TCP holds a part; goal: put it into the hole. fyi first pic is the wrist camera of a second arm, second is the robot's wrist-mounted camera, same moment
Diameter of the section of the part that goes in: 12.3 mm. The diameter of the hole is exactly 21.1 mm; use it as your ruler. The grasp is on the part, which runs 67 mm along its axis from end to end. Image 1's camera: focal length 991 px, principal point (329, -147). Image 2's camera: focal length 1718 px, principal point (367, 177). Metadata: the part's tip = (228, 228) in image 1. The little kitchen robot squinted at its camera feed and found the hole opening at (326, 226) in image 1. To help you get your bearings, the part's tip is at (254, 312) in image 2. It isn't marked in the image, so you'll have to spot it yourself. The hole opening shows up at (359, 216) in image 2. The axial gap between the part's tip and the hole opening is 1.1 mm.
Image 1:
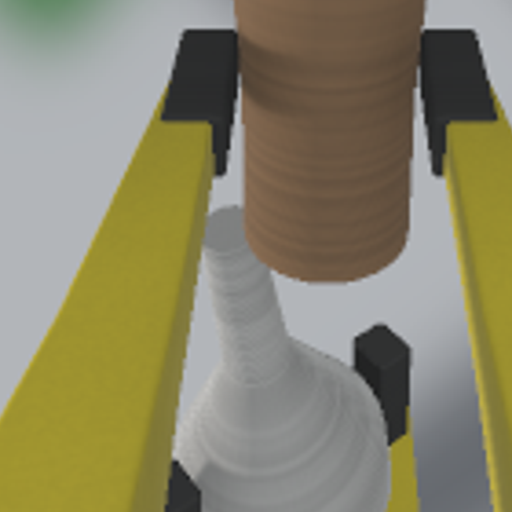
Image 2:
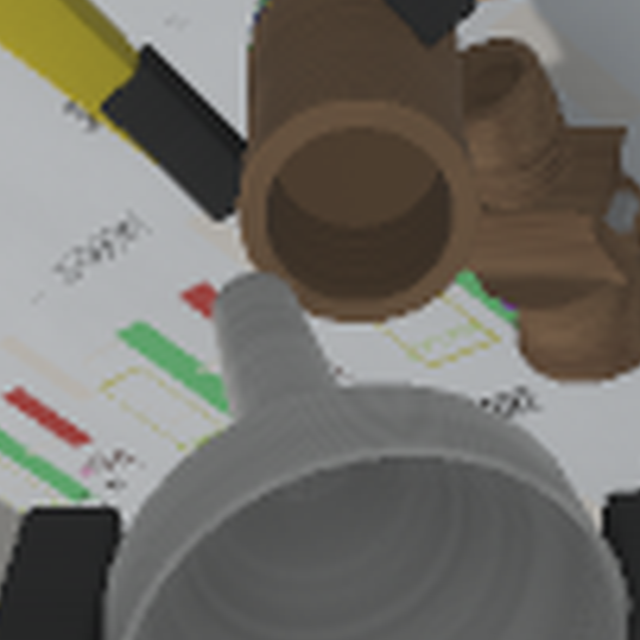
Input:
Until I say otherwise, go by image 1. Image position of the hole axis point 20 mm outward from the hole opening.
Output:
(325, 323)

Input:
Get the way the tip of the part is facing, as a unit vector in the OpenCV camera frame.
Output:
[-0.12, -0.89, -0.43]

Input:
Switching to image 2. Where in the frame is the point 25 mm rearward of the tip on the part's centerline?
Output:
(291, 419)

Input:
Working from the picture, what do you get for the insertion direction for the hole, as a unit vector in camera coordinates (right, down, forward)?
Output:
[-0.02, -0.36, 0.93]

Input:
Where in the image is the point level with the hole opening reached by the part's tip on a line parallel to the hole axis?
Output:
(254, 307)

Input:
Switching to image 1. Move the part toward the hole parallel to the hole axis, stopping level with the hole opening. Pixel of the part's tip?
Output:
(227, 222)

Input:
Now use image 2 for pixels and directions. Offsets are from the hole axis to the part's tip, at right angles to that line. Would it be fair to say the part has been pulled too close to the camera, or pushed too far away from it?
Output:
pushed

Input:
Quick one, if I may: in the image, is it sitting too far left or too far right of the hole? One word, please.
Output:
left

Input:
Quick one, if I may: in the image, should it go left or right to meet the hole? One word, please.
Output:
right
